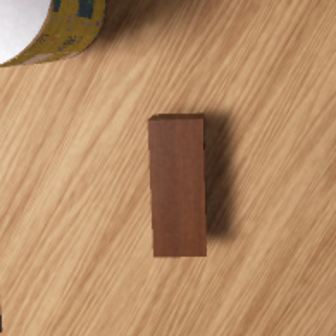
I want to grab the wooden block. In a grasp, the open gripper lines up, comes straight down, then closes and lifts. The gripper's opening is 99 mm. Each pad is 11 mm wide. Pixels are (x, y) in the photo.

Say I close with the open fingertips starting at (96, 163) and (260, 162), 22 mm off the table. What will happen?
It's held firmly, and lifts cleanly.
